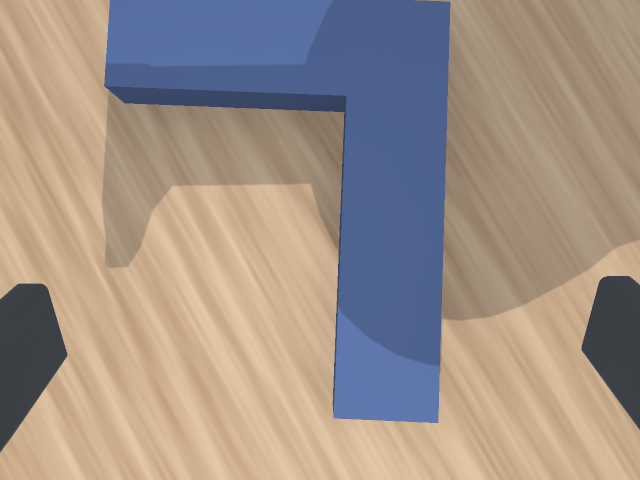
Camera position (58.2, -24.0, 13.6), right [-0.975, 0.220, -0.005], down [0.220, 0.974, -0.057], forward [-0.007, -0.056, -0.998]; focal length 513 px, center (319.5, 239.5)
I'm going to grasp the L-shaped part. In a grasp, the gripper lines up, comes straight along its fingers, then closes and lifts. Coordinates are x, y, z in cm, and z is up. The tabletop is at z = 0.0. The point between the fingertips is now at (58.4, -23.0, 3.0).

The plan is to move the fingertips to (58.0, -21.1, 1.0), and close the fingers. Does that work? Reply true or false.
true
